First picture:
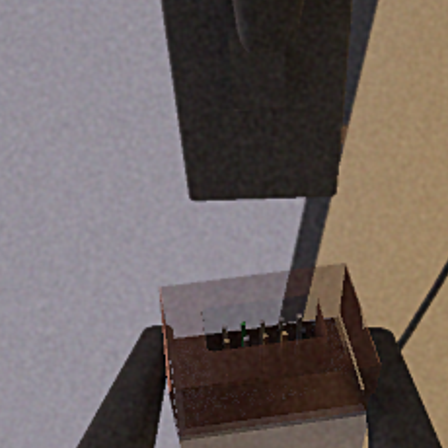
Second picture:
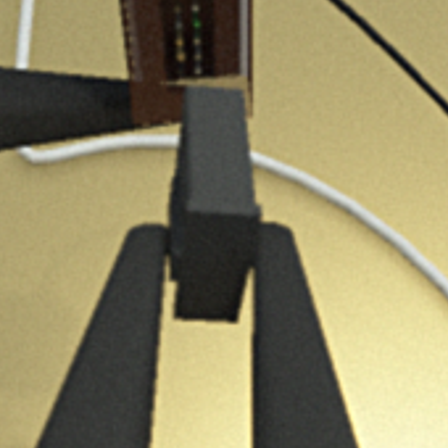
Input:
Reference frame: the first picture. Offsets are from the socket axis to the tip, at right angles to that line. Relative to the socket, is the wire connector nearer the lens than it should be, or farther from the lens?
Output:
Farther
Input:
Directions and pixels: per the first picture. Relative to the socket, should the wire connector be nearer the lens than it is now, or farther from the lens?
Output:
Nearer
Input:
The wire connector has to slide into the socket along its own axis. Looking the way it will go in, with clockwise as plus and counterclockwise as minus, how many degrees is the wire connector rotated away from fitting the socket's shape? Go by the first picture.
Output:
+9°
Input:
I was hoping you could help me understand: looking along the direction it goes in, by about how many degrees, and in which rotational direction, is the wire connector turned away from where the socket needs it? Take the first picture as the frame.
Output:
9° clockwise
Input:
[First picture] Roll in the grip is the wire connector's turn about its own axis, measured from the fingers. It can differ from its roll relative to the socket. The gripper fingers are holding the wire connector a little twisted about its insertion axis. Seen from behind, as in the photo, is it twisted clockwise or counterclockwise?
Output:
Clockwise
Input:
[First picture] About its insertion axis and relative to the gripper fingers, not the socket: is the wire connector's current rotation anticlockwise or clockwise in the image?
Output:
clockwise
